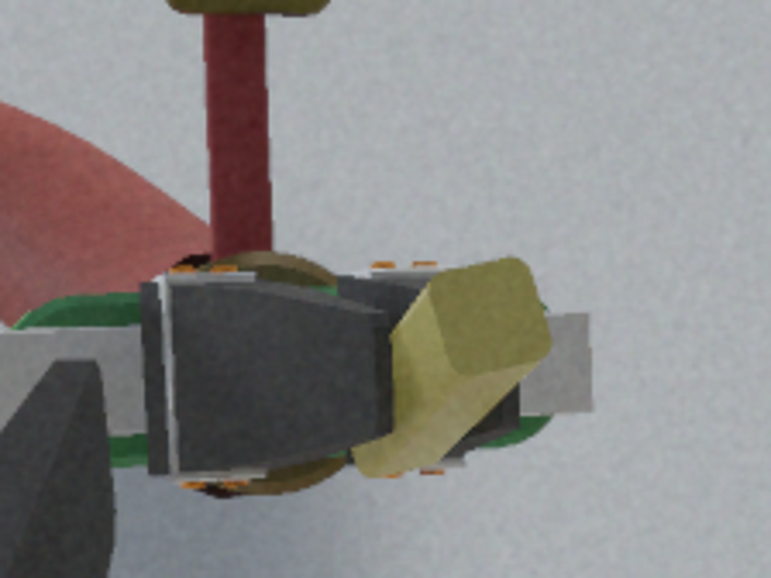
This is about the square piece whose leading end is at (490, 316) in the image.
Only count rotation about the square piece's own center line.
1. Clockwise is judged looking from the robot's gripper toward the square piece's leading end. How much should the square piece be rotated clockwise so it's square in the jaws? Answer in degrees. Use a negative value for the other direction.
-11
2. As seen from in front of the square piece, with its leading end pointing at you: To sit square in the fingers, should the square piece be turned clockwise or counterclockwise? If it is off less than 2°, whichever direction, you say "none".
clockwise
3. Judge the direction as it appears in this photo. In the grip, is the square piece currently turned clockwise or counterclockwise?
counterclockwise
